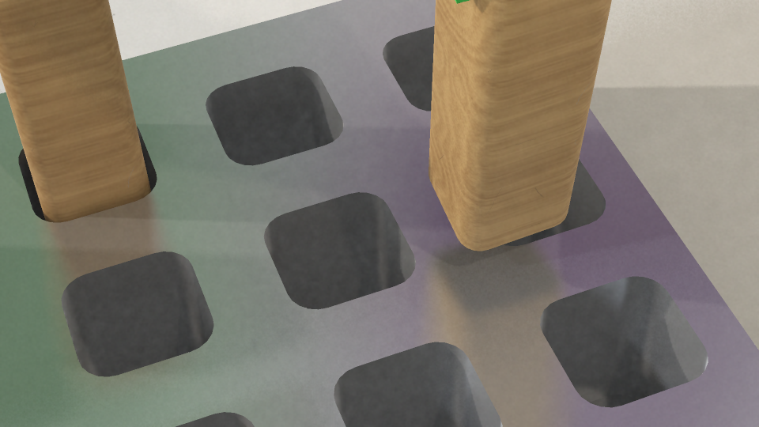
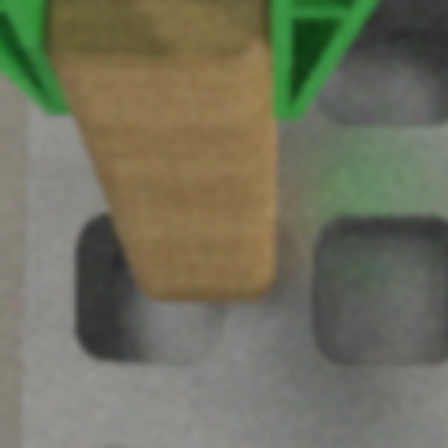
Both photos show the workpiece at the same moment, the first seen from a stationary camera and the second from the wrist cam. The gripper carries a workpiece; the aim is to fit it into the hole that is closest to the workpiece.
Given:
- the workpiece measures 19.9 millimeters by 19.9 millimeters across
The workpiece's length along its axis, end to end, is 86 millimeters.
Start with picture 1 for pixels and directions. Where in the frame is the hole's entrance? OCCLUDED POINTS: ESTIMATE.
[529, 189]

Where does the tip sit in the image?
[497, 193]

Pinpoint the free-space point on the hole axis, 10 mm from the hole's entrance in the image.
[531, 150]

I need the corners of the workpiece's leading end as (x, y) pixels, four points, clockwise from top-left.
[428, 168], [524, 136], [567, 219], [469, 253]

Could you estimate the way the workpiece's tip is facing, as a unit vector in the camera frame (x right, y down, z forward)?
[0.01, 0.50, 0.86]

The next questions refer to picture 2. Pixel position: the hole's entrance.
[149, 287]

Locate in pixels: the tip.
[206, 237]

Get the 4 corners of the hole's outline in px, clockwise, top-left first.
[76, 211], [226, 213], [224, 364], [73, 362]

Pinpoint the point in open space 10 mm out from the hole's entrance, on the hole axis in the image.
[140, 284]

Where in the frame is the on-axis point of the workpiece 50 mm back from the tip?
[185, 111]

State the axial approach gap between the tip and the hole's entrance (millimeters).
9.9 mm

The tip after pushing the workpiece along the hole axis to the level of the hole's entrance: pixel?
[213, 243]

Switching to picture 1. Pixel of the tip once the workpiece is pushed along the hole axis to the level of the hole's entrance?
[495, 231]

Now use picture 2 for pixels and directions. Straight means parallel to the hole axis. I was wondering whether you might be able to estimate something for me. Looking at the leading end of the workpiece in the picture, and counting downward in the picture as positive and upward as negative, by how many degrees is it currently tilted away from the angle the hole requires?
+12°

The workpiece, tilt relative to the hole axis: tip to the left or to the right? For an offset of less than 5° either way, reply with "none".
none

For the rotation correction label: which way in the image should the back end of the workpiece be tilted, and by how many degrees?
Left, 3°

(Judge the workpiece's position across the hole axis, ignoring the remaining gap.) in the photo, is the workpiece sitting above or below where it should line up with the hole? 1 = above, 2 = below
1

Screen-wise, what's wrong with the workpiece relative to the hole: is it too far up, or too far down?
It's too far up on the screen.
